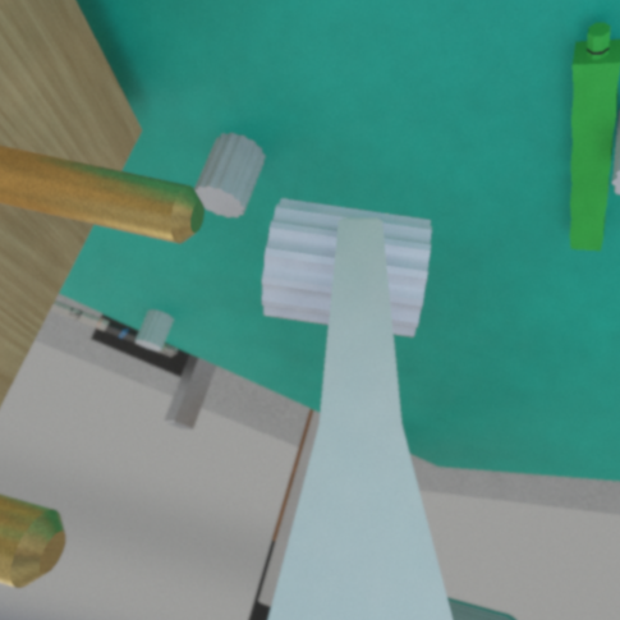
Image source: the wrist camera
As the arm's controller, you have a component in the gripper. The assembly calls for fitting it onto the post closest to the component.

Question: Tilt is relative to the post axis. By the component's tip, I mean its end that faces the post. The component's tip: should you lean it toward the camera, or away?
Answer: away
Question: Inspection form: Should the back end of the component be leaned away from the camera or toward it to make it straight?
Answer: The back end should be leaned 6° toward the camera.
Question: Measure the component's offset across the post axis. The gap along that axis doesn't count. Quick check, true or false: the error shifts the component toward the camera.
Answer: True
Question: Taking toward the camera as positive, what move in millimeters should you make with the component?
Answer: -2.3 mm
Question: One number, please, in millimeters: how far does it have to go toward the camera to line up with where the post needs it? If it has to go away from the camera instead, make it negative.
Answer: -2.3 mm
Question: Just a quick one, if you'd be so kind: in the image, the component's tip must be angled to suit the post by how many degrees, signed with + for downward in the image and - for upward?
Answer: -4°
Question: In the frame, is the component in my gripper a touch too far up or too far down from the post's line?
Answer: down
